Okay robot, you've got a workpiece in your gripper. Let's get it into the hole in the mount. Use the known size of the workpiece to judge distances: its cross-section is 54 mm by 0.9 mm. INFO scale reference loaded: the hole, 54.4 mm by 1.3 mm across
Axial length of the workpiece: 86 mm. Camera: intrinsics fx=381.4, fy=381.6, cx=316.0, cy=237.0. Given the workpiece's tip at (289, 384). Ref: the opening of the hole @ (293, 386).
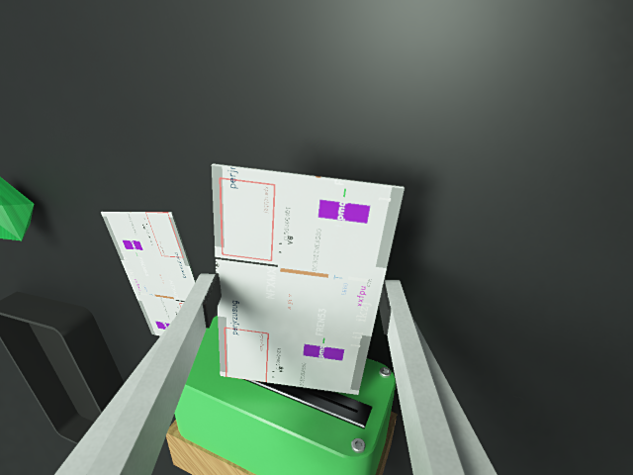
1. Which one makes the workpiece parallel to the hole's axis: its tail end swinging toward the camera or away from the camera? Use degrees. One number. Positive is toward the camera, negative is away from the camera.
-1
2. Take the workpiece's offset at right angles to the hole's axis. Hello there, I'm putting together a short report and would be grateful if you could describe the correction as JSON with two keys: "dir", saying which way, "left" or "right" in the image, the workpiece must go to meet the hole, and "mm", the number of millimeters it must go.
{"dir": "right", "mm": 2}
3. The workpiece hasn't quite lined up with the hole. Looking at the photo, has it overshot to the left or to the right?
It has overshot to the left.
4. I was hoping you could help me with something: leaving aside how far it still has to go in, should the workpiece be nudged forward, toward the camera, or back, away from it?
back
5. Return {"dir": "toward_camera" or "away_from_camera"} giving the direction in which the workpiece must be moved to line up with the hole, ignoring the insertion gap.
{"dir": "away_from_camera"}
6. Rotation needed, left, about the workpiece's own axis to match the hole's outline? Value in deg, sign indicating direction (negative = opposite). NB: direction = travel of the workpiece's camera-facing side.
+19
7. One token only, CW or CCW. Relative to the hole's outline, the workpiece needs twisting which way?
CW
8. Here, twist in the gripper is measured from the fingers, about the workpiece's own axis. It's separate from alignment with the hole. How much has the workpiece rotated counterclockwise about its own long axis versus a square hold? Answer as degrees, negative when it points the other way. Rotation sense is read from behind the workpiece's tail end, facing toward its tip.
-4
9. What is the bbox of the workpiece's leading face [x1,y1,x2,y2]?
[223, 374, 354, 394]
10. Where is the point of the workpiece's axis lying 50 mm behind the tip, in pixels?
(298, 280)
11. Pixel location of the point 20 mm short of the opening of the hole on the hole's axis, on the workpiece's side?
(293, 349)
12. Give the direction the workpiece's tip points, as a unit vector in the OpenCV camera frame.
[-0.09, 0.87, 0.49]
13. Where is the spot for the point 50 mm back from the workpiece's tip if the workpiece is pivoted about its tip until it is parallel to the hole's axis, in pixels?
(287, 278)
